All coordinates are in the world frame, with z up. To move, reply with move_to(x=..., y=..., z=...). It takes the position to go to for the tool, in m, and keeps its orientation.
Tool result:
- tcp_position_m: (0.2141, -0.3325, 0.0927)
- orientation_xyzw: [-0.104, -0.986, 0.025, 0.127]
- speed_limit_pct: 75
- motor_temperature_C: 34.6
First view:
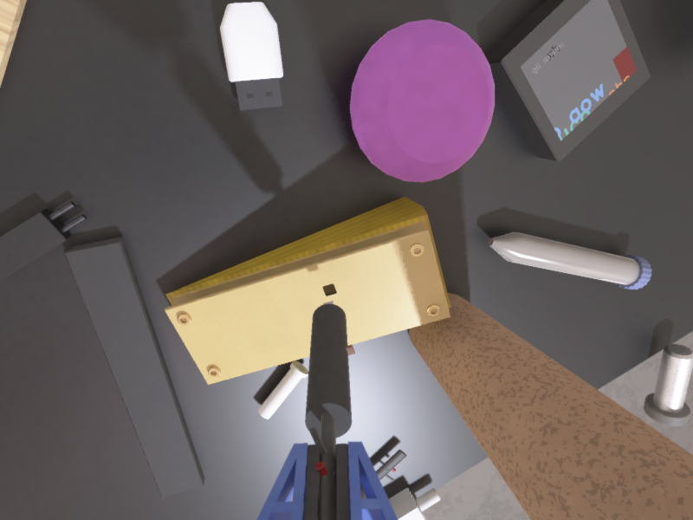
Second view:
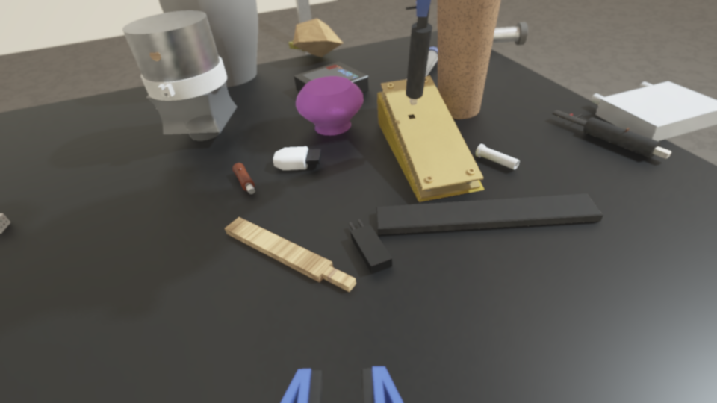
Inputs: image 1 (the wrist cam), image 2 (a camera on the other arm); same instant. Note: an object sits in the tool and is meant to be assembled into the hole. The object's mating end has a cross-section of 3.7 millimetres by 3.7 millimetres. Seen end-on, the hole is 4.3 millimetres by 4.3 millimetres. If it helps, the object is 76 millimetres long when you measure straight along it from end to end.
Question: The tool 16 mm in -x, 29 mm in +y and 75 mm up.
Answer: move_to(x=0.1981, y=-0.3035, z=0.1677)
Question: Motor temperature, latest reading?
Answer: 34.6 C
